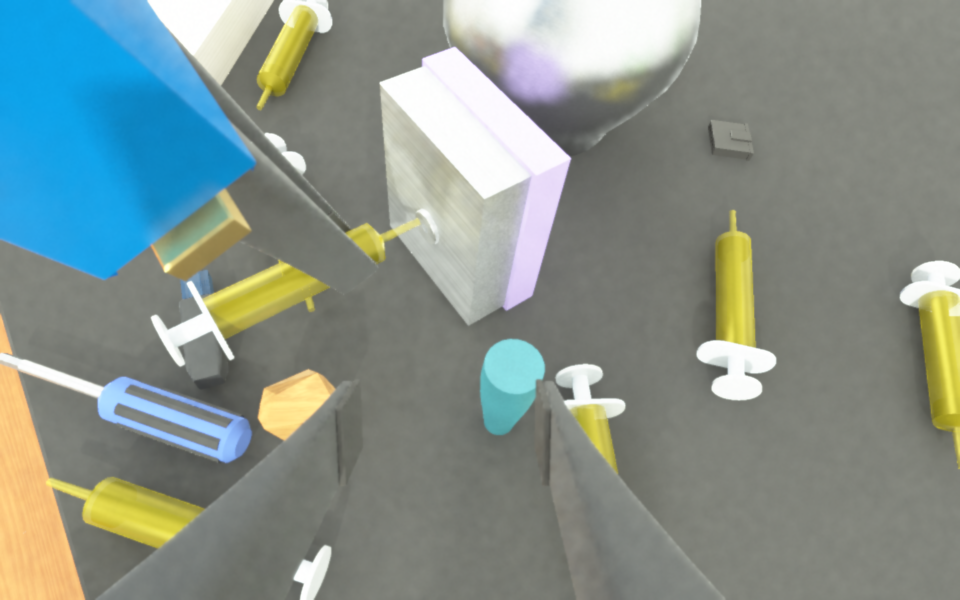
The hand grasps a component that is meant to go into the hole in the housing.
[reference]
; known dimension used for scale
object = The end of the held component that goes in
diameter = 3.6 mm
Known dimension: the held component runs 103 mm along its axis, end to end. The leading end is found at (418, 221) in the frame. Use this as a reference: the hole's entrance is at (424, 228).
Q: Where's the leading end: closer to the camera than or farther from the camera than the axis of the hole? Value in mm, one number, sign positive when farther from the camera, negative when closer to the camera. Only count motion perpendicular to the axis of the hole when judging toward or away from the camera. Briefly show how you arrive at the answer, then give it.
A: Leading end at (418, 221), hole at (424, 228)
Gap along the axis ≈ 3.3 mm
Pushed straight in, it lands at (425, 218)
Its miss has a component of 4.9 px closer to the camera
Scale that way ≈ 0.83 px/mm
Offset = 4.9 / 0.83 = 5.9 mm
Answer: -5.9

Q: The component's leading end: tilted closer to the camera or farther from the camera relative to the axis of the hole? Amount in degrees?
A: 0 degrees

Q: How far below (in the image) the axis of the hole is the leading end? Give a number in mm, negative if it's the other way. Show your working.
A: Leading end at (418, 221), hole at (424, 228)
Gap along the axis ≈ 3.3 mm
Pushed straight in, it lands at (425, 218)
Its miss has a component of 8.8 px up in the image
Scale that way ≈ 2.42 px/mm
Offset = 8.8 / 2.42 = 3.6 mm
Answer: -3.6

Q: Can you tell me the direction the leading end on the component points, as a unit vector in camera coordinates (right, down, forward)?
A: [0.81, -0.45, 0.37]

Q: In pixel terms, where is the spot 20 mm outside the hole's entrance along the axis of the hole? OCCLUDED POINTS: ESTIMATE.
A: (383, 248)

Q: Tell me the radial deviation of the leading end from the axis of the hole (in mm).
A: 7.0

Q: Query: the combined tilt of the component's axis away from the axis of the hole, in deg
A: 0
